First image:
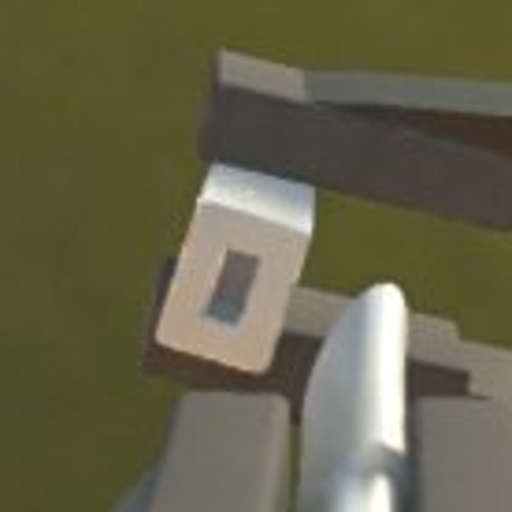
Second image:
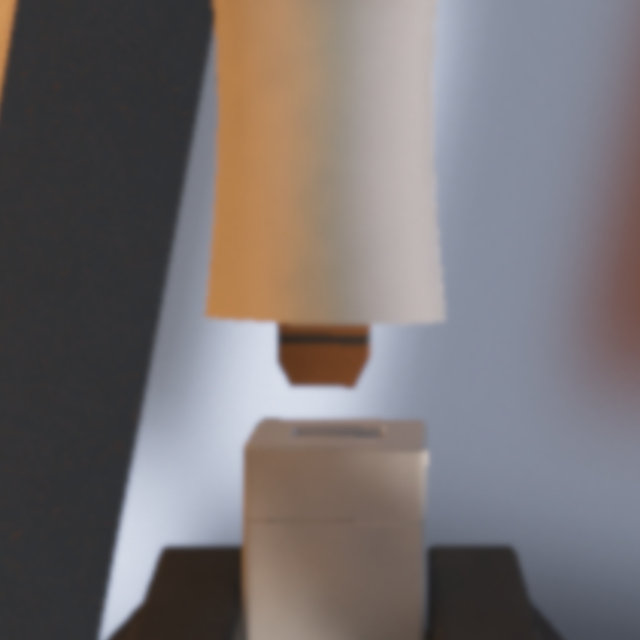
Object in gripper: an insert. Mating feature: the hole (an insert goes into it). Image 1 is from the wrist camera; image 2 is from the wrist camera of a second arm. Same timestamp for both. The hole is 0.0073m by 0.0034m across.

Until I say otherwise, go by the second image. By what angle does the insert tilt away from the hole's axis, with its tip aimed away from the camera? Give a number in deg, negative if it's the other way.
0

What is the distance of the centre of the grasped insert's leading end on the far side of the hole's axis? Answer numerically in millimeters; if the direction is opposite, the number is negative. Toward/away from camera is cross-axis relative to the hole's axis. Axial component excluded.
-12.8

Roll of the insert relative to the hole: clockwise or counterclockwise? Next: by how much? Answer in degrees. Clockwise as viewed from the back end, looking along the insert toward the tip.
2 degrees clockwise

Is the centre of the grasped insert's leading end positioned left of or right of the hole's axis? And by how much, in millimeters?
1.2 mm left

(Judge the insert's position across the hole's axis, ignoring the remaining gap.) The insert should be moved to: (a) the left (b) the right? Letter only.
b
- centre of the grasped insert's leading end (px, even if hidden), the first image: (355, 355)
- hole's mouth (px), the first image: (232, 288)
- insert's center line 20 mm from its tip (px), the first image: (350, 445)
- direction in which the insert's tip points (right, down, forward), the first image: [-0.01, -0.19, 0.98]
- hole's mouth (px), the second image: (338, 431)
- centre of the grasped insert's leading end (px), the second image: (324, 385)
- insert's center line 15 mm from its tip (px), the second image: (324, 191)
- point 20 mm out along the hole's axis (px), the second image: (338, 201)
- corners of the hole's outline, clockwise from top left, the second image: (298, 426), (380, 427), (379, 436), (294, 435)
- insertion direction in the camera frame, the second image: [0.00, 1.00, 0.09]
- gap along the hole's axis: 6.5 mm
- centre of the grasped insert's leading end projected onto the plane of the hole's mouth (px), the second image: (323, 467)
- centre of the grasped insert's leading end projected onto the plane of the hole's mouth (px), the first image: (357, 330)
